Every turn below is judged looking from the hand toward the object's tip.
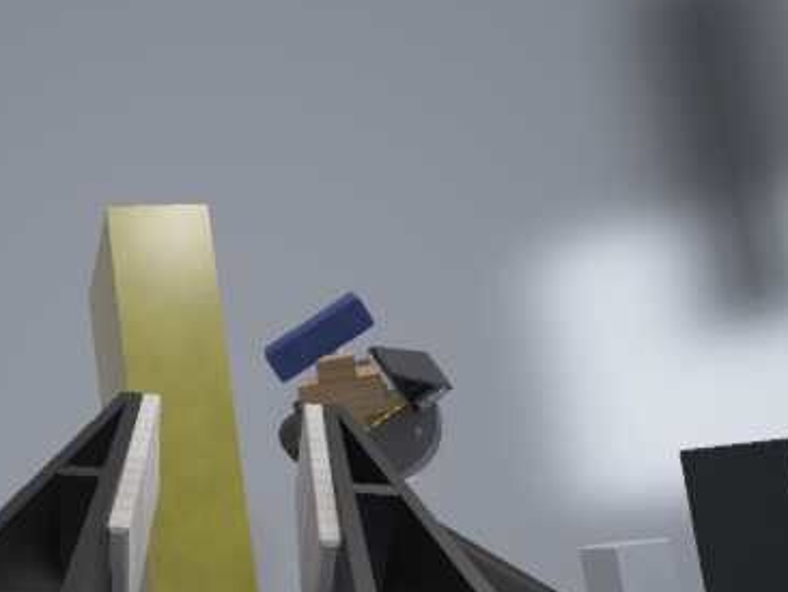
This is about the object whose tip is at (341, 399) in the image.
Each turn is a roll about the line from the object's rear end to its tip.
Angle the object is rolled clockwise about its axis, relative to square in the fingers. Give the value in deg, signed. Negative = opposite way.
-26.0

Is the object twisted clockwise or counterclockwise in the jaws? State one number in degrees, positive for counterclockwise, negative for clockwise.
26.0
